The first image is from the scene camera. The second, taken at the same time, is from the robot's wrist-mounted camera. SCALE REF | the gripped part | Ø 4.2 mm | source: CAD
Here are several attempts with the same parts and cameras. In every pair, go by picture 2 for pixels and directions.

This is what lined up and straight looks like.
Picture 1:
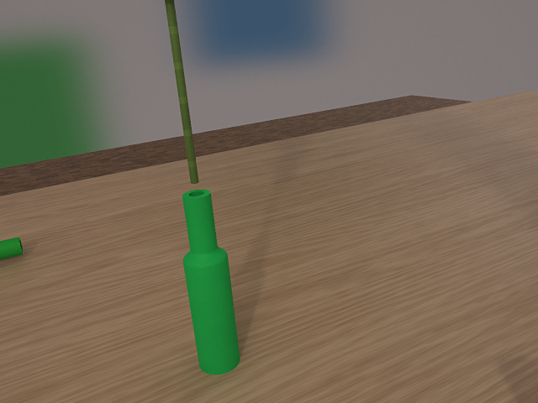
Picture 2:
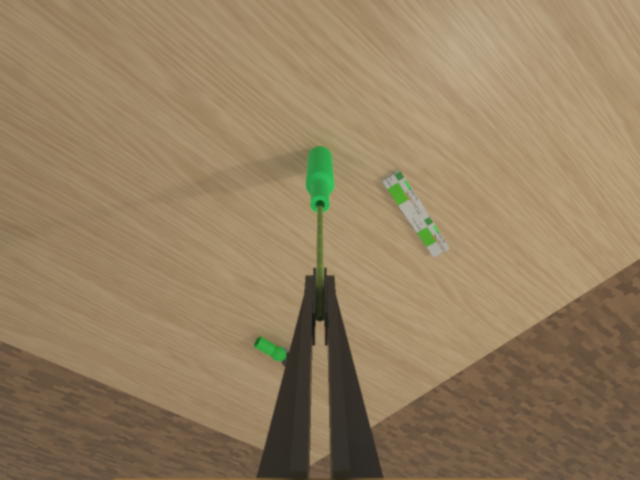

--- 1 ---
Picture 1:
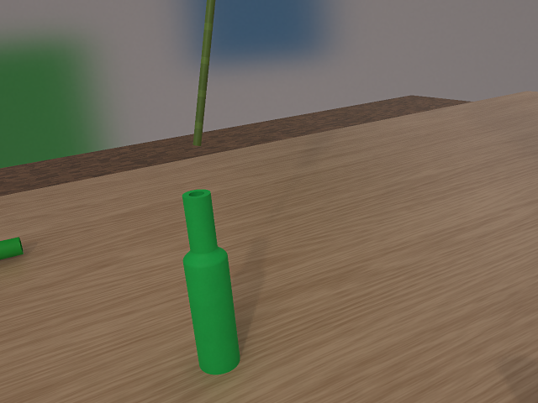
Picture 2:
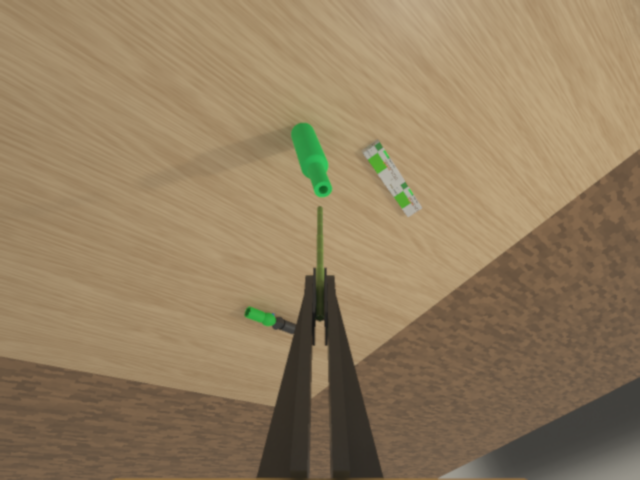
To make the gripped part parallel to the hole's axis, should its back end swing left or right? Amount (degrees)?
8° right

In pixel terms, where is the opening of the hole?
[323, 189]

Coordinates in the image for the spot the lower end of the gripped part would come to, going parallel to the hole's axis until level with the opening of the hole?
[314, 190]

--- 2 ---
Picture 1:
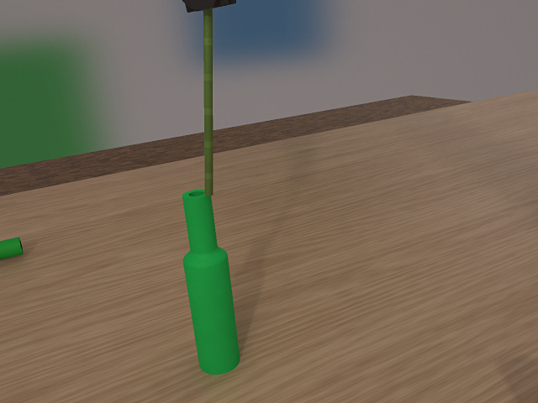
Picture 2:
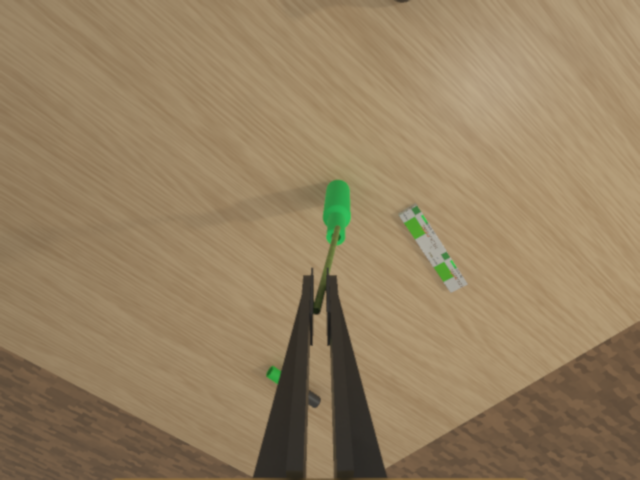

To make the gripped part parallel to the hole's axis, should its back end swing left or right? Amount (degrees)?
4° right

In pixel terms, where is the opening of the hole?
[335, 237]

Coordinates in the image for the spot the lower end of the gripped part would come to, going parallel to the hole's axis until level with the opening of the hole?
[337, 227]

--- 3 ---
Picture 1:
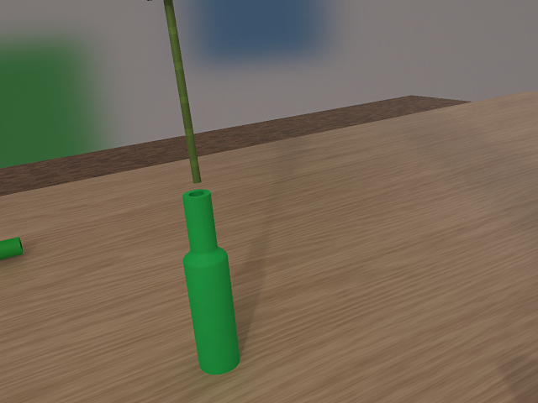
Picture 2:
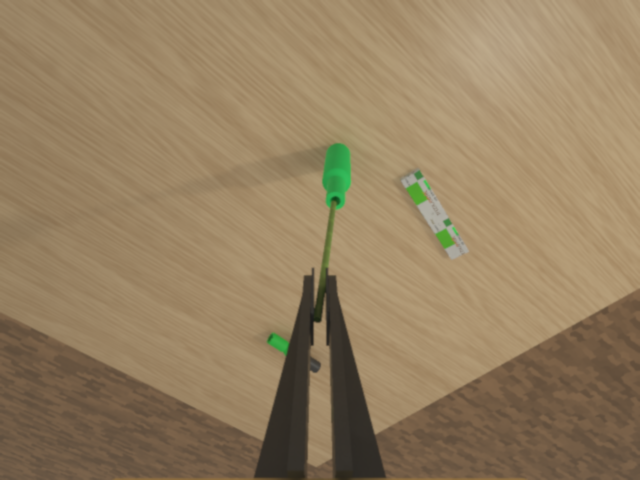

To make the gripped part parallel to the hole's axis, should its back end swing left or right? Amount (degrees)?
2° right

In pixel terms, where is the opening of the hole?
[335, 201]

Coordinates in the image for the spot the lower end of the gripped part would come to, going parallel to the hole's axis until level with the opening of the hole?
[333, 200]
